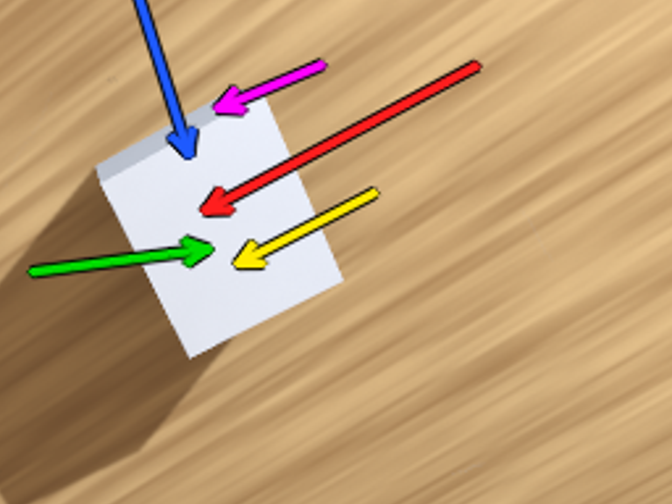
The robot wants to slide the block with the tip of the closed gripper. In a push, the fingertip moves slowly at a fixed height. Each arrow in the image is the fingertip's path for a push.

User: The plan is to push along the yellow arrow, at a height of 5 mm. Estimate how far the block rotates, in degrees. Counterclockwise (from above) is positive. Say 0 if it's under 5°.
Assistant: -47
